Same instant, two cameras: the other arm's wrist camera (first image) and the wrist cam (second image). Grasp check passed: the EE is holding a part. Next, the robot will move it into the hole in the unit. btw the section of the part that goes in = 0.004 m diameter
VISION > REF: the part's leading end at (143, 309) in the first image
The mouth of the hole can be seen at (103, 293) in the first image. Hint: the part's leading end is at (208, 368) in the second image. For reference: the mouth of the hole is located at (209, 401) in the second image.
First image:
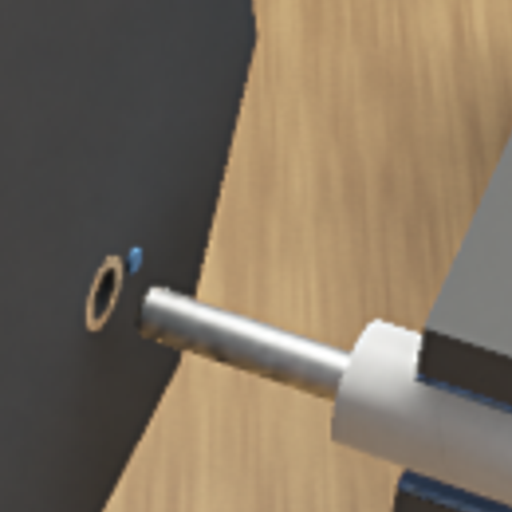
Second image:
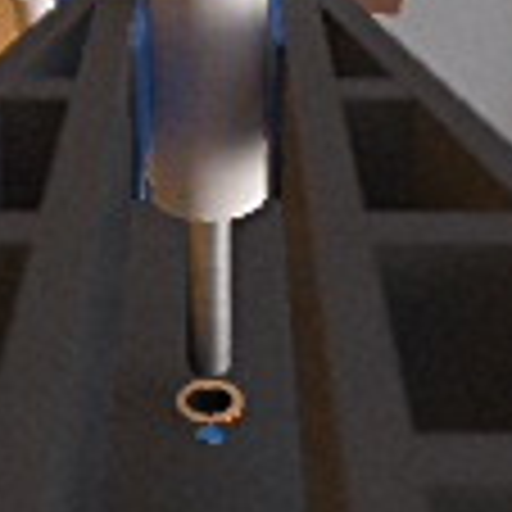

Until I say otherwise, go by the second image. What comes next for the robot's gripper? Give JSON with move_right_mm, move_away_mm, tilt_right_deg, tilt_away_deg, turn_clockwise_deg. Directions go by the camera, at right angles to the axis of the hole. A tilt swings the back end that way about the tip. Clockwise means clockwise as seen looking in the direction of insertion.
{"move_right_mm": 0.1, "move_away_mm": -0.1, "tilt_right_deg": 0, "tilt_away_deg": 0, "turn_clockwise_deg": 0}
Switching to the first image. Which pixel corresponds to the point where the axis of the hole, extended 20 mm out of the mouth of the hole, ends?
(338, 374)
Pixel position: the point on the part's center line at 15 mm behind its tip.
(320, 369)
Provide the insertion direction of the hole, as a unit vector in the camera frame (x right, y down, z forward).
[-0.89, -0.34, 0.29]
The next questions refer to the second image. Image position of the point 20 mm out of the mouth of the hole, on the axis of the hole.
(209, 208)
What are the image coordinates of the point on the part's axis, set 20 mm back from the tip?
(207, 171)
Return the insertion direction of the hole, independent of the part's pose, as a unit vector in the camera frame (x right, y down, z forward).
[0.00, 0.93, 0.36]
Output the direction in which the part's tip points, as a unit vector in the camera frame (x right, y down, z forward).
[0.00, 0.93, 0.36]
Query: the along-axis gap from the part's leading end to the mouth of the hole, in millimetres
3.5
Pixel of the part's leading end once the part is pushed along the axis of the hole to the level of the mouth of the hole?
(208, 400)
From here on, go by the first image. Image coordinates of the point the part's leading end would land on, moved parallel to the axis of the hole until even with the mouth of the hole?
(103, 295)
